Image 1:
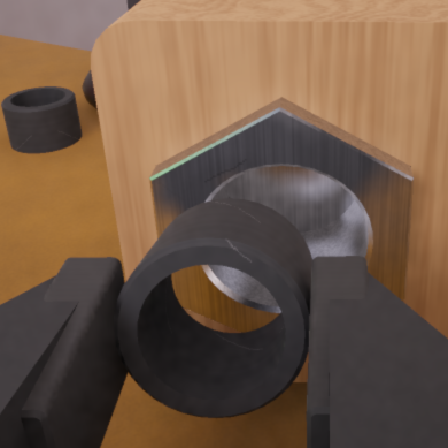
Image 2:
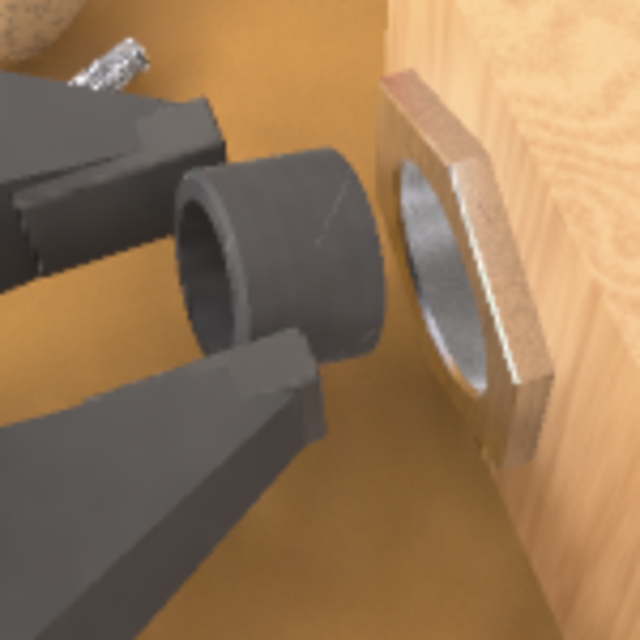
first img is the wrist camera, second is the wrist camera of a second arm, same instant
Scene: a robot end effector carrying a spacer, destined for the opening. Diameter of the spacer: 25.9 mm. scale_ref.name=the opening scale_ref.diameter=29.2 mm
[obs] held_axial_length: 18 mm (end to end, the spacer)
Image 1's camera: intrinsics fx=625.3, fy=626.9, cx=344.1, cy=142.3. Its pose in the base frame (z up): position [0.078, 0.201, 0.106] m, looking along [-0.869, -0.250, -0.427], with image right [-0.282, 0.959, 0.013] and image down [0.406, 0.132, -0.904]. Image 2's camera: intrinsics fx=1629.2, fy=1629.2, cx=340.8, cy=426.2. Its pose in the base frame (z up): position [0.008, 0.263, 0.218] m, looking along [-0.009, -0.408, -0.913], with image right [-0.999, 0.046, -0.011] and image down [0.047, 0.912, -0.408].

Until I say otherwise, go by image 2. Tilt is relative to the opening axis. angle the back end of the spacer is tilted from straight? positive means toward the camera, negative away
+11°
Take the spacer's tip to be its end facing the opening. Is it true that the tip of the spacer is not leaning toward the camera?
Yes
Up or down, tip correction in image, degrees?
Up 6°
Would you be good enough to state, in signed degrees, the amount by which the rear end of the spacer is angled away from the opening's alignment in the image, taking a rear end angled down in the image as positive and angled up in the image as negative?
-6°
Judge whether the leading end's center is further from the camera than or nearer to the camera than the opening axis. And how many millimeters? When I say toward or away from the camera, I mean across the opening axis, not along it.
further, 3.2 mm
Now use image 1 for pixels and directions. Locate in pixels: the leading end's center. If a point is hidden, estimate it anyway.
(232, 277)
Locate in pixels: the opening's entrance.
(284, 243)
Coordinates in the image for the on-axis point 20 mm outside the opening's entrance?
(275, 323)
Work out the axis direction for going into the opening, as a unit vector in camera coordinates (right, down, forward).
[-0.02, -0.43, 0.90]
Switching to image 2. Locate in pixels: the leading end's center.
(341, 252)
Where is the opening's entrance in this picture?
(438, 279)
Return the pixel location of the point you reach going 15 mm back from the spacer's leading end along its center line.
(226, 274)
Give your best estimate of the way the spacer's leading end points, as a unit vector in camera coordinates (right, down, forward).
[0.92, -0.21, 0.33]
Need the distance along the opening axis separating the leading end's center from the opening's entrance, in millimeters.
9.7 mm
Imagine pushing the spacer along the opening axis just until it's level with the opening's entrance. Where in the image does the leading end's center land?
(415, 228)
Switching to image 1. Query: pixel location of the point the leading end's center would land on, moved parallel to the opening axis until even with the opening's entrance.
(240, 241)
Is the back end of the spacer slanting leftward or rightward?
It slants leftward.
